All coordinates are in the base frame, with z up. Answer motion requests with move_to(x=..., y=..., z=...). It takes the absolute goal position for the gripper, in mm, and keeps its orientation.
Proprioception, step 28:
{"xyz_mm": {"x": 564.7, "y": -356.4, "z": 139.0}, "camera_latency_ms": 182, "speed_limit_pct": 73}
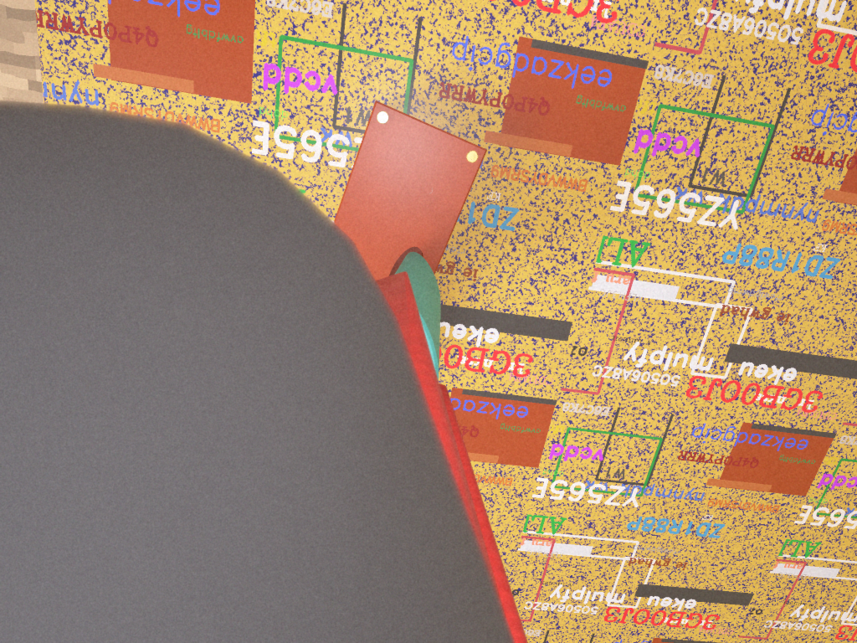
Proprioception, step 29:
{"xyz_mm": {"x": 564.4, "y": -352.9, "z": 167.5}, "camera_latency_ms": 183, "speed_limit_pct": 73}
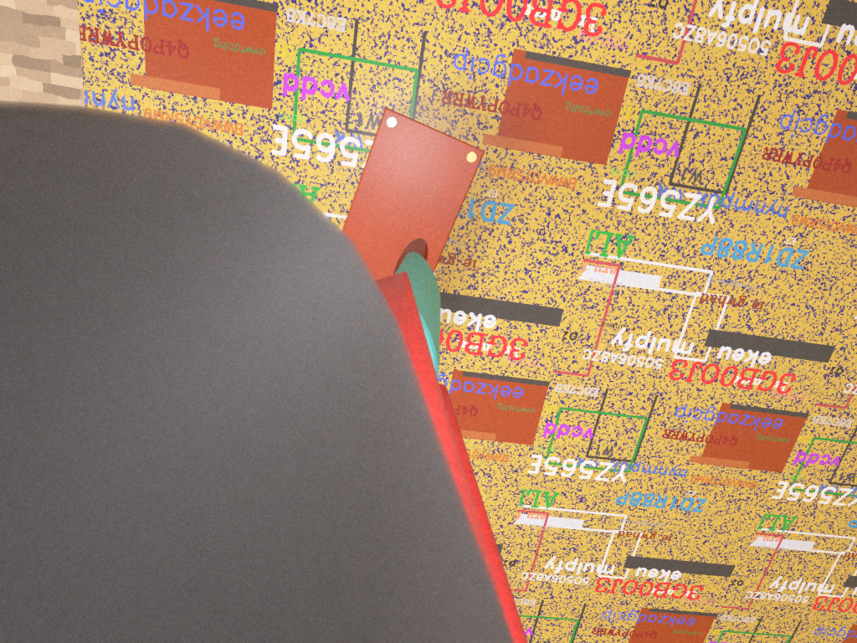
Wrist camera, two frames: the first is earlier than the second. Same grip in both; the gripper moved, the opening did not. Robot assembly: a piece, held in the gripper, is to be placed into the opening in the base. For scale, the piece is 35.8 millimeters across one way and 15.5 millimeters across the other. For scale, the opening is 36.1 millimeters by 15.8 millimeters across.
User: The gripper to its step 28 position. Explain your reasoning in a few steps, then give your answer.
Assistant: Now at {"x": 564.4, "y": -352.9, "z": 167.5}
Move by {"x": 0.3, "y": -3.5, "z": -28.5}
x: 564.4 + 0.3 = 564.7
y: -352.9 - 3.5 = -356.4
z: 167.5 - 28.5 = 139.0
Answer: move_to(x=564.7, y=-356.4, z=139.0)
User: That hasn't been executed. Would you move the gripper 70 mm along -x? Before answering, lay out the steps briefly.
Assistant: Now at {"x": 564.4, "y": -352.9, "z": 167.5}
Move by {"x": -70.0, "y": 0.0, "z": 0.0}
x: 564.4 - 70.0 = 494.4
y: -352.9 + 0.0 = -352.9
z: 167.5 + 0.0 = 167.5
Answer: move_to(x=494.4, y=-352.9, z=167.5)
